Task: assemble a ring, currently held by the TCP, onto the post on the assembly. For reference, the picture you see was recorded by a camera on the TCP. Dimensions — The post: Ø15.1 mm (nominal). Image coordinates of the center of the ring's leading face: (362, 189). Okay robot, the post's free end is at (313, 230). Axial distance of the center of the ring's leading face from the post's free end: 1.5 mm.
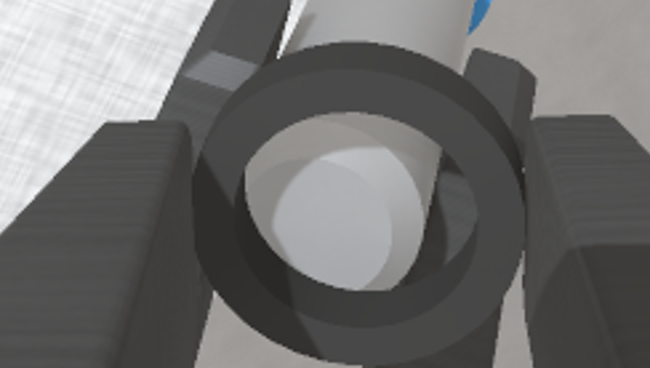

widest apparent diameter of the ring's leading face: 326 px
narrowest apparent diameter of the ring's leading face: 284 px
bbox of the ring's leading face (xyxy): [201, 40, 525, 326]
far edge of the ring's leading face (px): (317, 319)
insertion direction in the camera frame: [0.14, -0.34, 0.93]
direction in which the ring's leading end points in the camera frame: [0.10, -0.39, 0.92]
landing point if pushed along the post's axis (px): (365, 179)
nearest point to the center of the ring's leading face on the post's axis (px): (310, 240)
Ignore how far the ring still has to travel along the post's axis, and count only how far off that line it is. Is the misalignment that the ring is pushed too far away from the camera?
No
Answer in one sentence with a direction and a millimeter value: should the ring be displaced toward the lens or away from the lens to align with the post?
It should be displaced 5.0 mm away from the lens.
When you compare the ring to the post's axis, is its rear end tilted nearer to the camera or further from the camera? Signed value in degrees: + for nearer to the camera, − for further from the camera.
-2
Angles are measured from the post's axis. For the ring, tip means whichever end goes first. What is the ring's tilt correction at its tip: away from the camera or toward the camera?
The tip needs 2° away from the camera.
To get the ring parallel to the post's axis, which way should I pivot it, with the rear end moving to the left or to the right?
left
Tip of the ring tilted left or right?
Left
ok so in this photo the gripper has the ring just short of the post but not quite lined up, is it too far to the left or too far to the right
too far to the right
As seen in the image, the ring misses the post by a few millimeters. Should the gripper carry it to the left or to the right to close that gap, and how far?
To the left, 2.3 mm
